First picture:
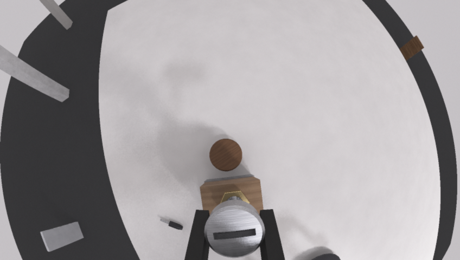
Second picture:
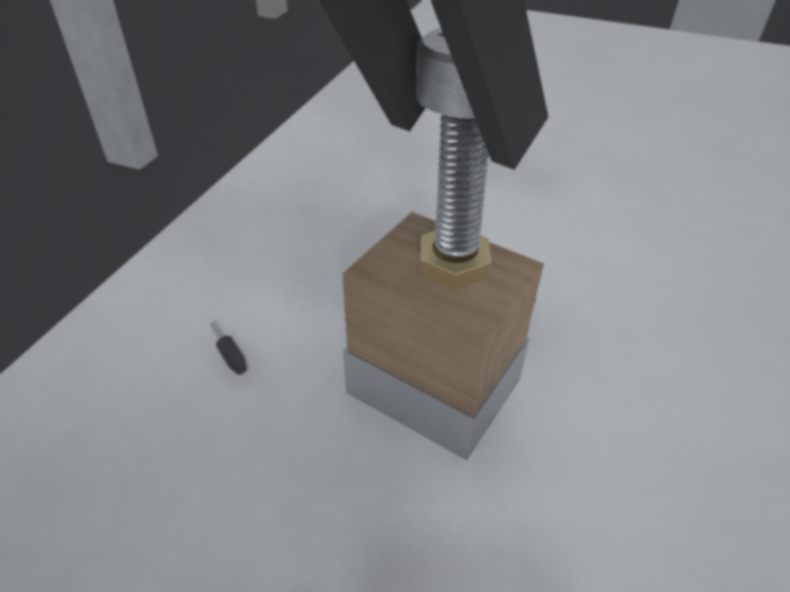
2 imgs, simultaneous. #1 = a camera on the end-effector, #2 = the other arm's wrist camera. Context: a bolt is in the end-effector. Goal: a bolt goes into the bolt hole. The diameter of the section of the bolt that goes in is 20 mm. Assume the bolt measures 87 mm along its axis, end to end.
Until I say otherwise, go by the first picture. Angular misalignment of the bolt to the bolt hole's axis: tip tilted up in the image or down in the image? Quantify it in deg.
Down, 0.9 degrees

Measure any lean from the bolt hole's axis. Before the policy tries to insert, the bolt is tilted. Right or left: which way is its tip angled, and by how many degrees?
Right, 2.4 degrees

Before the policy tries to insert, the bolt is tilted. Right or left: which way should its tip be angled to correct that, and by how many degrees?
Left, 2.4 degrees

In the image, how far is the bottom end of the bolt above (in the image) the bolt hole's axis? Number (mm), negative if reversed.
1
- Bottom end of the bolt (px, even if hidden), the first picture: (234, 204)
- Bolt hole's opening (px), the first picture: (234, 204)
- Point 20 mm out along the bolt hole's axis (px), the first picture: (235, 209)
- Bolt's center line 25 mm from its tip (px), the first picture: (234, 210)
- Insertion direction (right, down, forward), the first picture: [-0.03, 0.20, 0.98]
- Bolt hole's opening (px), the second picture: (455, 248)
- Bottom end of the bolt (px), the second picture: (457, 243)
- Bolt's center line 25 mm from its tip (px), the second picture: (460, 194)
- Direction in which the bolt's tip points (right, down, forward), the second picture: [0.01, 0.76, 0.65]
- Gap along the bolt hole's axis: 2 mm
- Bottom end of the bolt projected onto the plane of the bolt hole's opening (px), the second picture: (456, 247)
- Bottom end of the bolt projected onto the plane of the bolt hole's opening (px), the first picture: (234, 204)

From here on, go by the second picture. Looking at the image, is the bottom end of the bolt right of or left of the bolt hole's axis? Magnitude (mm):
Right, 1 mm
